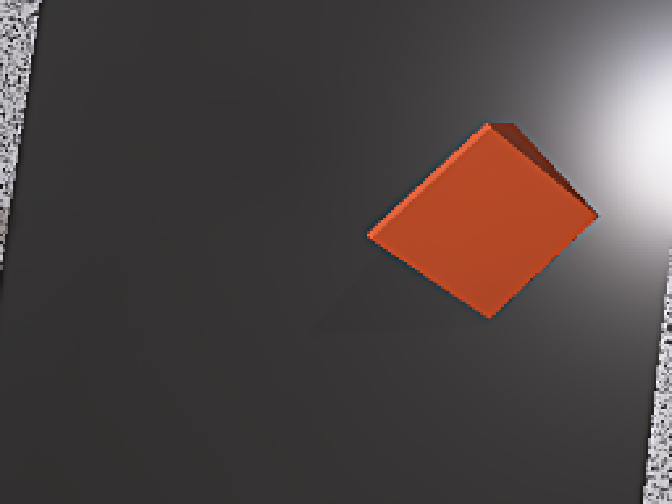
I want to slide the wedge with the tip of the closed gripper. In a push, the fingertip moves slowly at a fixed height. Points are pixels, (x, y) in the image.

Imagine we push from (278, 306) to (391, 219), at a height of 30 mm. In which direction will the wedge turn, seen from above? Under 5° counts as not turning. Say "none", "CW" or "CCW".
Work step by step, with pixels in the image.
In the image, it goes mostly right.
The center of mass is at (480, 209). Projected to the push's height, it's at (469, 212).
The push's line passes above the center of mass.
Pushing right, above the center of mass, turns it clockwise.
Answer: CW
